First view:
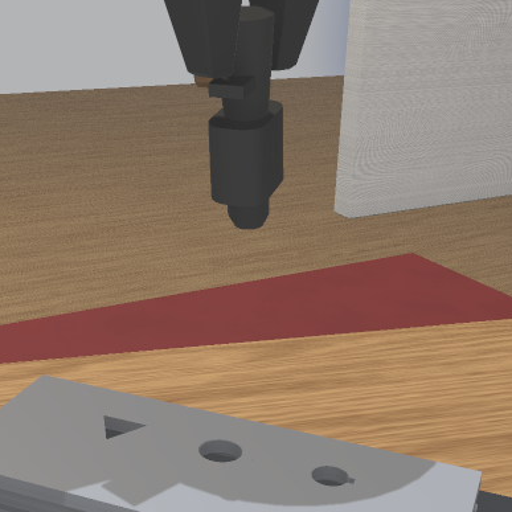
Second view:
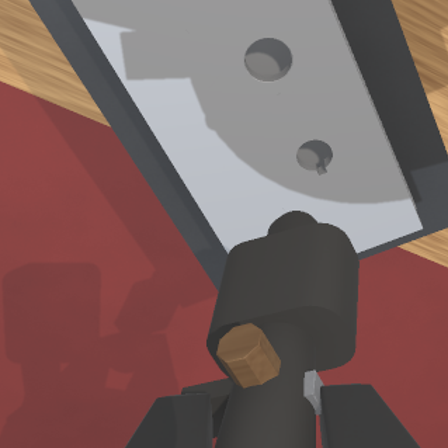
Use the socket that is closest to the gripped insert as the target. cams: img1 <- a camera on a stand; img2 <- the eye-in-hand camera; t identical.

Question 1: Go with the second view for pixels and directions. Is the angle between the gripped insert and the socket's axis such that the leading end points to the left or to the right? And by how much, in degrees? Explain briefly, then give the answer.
Leading end at (297, 226)
30 mm back along its center line: (278, 361)
If it were straight, that would be at (312, 355)
The difference has a component of 34.4 px to the left
At about 7.14 px/mm, that's 34.4 / 7.14 = 4.8 mm
Its tail end leans asin(4.8 / 30) = 9° that way, so its leading end points to the right
So: 9° right
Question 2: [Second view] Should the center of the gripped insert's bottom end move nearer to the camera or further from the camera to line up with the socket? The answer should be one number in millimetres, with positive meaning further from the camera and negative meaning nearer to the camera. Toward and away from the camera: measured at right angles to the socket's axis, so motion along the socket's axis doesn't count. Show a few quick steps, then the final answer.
The second view: leading end at (297, 226), socket at (268, 60)
The first view: leading end at (248, 223), socket at (220, 450)
Let g be the gap along the axis, d the offset away from the second view's camera, and s the offset to the right in the second view
s ≈ 2.4 mm
In the second view it looks 28.3 mm out along the axis: 0.42 g + 0.91 d - 0.01 s = 28.3
In the first view it looks 52.1 mm out along the axis: 0.87 g - 0.3 d + 0.39 s = 52.1
Solving: g = 60.0 mm, d = 3.4 mm
So: -3.4
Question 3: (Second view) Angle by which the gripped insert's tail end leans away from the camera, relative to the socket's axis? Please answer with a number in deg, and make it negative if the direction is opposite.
2
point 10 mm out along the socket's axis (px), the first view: (222, 414)
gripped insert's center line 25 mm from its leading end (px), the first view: (246, 123)
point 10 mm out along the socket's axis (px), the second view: (270, 80)
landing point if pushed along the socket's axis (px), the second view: (279, 72)
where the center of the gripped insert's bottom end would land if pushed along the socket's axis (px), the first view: (236, 451)
